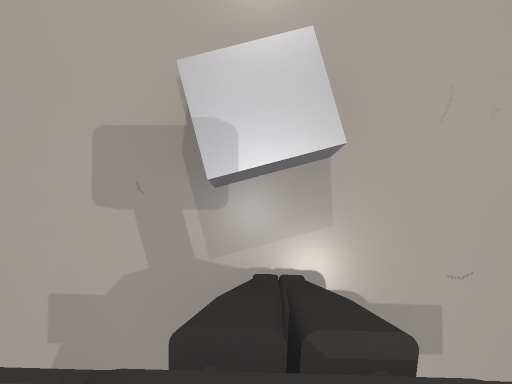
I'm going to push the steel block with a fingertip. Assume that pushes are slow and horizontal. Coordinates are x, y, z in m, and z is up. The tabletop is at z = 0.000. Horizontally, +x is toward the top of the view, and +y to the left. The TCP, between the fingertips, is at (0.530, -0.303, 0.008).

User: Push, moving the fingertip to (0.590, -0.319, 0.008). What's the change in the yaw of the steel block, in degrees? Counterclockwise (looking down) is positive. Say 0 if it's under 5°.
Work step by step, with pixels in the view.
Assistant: The push goes from (277, 299) to (321, 125).
In the view, it goes mostly up.
The center of mass is at (260, 113). Projected to the push's height, it's at (259, 117).
The push's line passes right of the center of mass.
Pushing up, right of the center of mass, turns it counterclockwise.
Answer: 28
